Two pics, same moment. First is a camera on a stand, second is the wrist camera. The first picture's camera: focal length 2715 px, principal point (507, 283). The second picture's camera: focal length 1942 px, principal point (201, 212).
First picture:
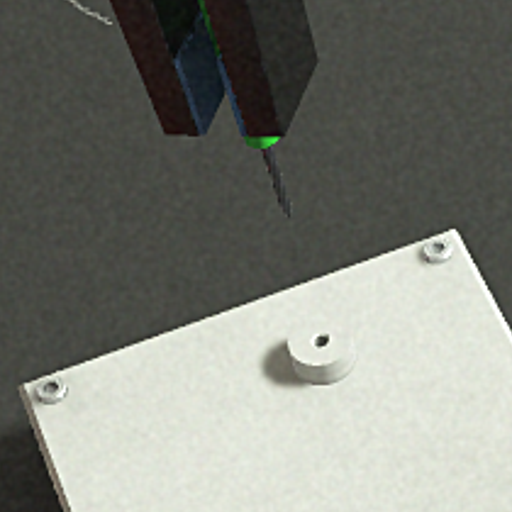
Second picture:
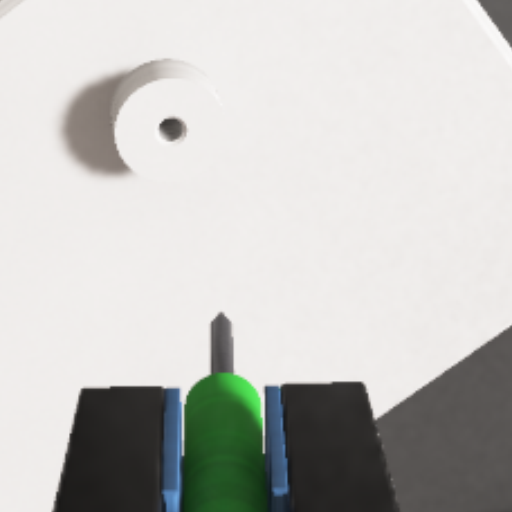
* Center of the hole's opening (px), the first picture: (320, 340)
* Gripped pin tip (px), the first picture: (289, 217)
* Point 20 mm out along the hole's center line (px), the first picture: (304, 268)
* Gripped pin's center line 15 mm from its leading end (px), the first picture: (268, 152)
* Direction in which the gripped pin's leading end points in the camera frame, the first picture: [0.18, 0.71, 0.68]
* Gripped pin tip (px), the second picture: (221, 313)
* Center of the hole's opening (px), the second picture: (170, 131)
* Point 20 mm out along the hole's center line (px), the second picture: (193, 210)
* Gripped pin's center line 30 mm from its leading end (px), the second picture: (224, 476)
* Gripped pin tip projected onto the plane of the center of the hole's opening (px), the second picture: (176, 153)
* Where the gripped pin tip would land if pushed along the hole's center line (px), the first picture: (319, 351)

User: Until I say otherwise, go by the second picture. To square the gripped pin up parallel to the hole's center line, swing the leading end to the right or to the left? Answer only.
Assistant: Left

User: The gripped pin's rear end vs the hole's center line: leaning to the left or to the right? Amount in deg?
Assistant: Left, 6°

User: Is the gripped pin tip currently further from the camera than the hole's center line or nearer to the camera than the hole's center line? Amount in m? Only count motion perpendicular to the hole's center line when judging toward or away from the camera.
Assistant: Further, 0.0027 m

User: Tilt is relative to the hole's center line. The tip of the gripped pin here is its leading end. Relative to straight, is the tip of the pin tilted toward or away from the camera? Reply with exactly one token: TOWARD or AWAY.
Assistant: AWAY

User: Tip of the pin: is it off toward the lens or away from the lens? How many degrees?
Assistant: Away from the lens, 6°
